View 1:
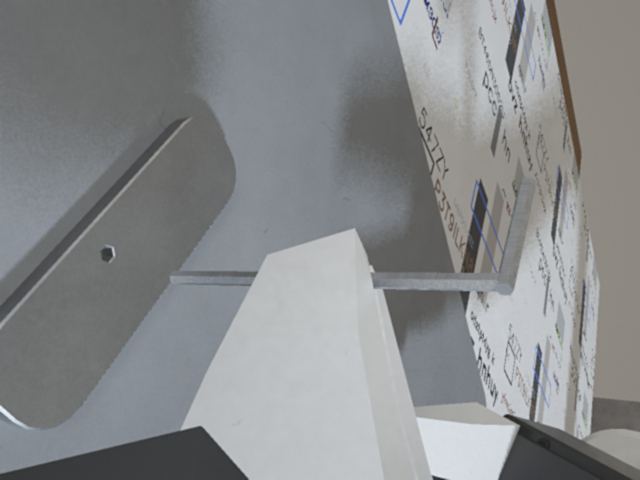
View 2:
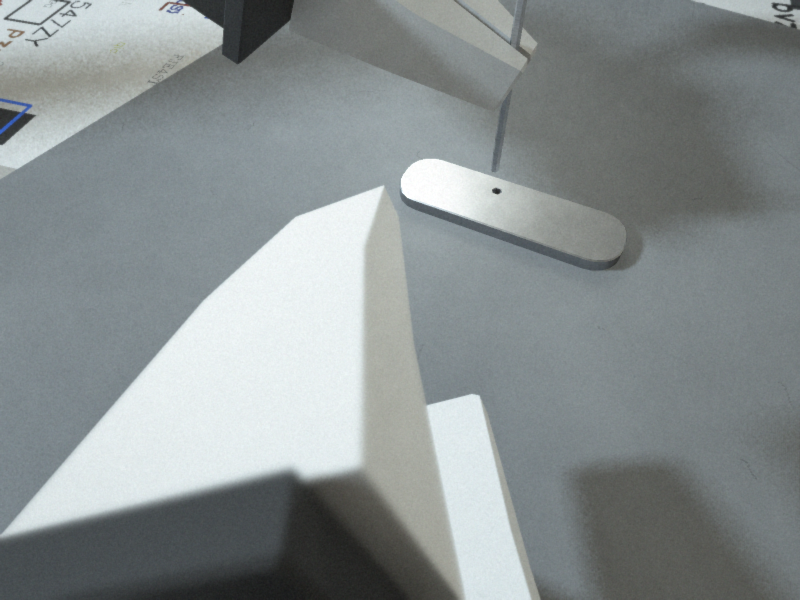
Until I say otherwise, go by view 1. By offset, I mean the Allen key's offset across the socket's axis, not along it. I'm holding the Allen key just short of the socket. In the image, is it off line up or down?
down

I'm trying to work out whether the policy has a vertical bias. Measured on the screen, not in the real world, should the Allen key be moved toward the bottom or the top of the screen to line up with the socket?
Top

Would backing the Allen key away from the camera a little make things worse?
Yes
